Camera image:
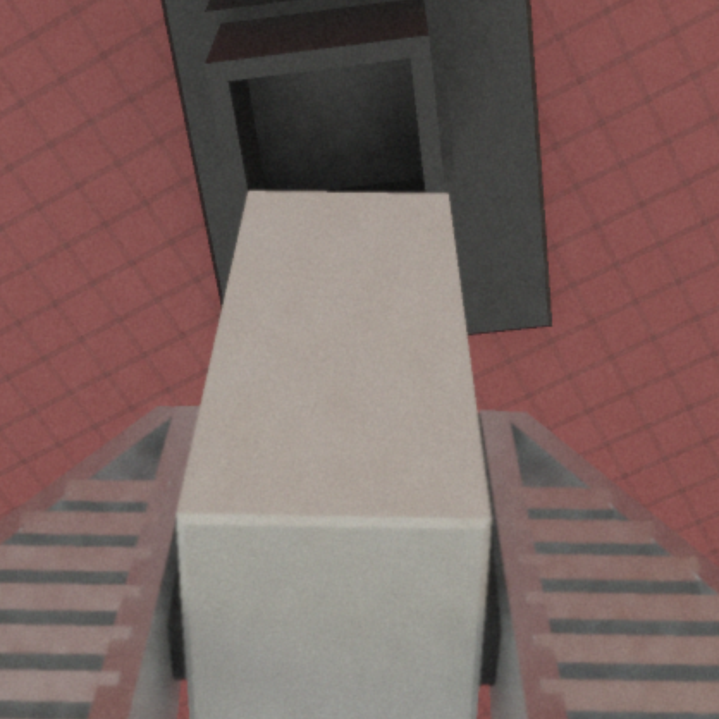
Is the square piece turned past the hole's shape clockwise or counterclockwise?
clockwise

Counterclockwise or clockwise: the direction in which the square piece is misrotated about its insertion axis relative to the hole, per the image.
clockwise

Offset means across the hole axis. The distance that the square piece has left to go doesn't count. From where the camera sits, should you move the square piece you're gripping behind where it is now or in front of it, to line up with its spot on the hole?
In front

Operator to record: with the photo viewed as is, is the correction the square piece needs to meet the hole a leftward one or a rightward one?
Leftward

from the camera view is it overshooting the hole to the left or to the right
to the right

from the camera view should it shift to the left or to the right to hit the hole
to the left
